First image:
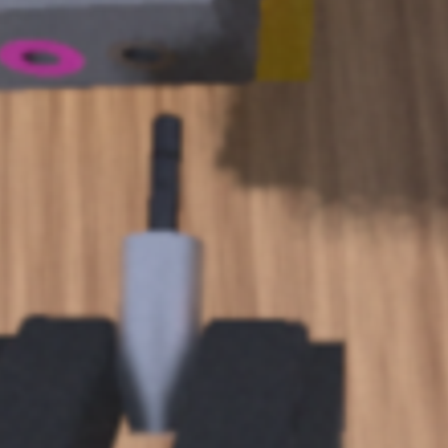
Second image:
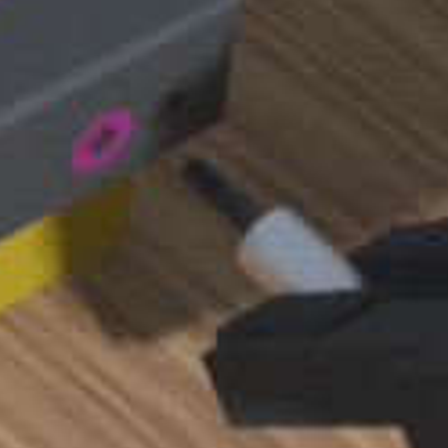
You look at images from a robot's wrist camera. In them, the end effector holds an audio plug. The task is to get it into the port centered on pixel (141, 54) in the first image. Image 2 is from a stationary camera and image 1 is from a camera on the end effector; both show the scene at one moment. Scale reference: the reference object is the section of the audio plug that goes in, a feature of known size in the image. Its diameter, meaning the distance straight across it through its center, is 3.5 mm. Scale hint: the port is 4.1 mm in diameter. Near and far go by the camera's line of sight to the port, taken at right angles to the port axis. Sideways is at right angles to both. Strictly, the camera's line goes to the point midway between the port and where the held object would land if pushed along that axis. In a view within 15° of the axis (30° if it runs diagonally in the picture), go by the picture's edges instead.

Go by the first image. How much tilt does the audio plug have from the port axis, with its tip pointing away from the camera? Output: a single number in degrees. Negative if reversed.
-1
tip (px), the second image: (190, 165)
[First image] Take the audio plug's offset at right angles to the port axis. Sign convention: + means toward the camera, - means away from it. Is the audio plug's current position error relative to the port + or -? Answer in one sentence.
The error is -.
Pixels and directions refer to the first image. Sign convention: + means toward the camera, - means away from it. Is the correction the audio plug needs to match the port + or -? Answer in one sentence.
The correction is +.
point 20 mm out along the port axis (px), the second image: (279, 205)
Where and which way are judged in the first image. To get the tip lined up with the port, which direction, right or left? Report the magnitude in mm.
left, 3.3 mm
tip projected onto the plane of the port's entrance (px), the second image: (173, 149)
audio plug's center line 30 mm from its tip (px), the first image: (158, 396)
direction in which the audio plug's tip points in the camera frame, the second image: [-0.64, -0.62, 0.45]
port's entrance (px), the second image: (172, 103)
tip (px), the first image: (167, 116)
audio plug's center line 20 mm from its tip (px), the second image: (298, 268)
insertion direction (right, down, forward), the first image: [0.02, -0.98, 0.18]
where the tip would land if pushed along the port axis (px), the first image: (170, 87)
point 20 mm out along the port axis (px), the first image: (125, 245)
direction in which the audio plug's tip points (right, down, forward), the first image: [-0.01, -0.99, 0.17]
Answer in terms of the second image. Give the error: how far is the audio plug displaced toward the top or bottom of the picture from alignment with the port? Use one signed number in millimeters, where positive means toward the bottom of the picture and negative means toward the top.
+4.0 mm
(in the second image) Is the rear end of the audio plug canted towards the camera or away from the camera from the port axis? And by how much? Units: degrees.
away, 2°
